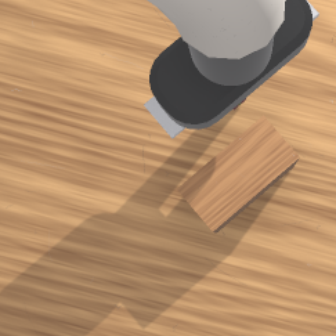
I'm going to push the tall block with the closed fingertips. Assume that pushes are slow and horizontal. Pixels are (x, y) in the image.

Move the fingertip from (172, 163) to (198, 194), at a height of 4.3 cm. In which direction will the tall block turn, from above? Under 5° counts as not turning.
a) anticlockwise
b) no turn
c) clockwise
a
